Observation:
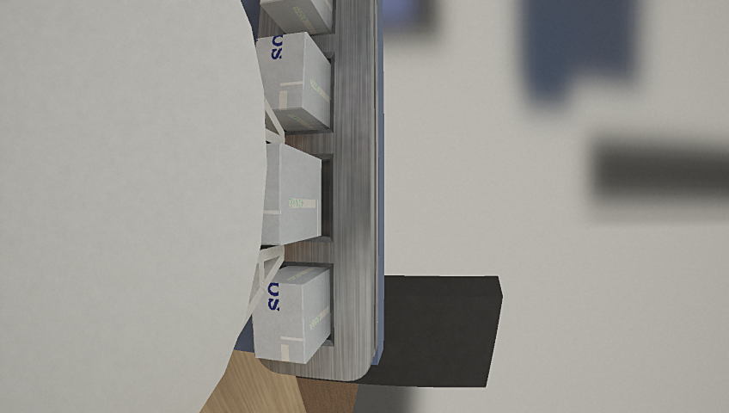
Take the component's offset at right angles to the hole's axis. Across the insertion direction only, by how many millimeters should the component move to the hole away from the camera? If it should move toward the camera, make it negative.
+0.6 mm
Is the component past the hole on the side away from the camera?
No
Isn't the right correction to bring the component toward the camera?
No
